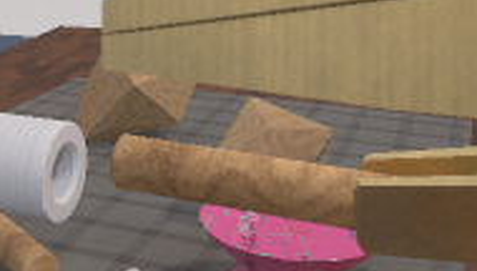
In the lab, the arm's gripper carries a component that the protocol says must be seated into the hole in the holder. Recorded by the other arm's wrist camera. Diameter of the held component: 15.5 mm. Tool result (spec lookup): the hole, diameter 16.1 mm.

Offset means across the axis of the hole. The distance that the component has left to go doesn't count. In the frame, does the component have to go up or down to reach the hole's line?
It has to go down in the frame.
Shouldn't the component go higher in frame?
No
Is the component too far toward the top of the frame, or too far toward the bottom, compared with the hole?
Too far toward the top
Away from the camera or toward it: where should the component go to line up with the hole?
Away from it
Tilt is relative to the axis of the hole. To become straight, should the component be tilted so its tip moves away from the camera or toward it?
It should be tilted so its tip moves away from the camera.
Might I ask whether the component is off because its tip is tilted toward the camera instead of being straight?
Yes
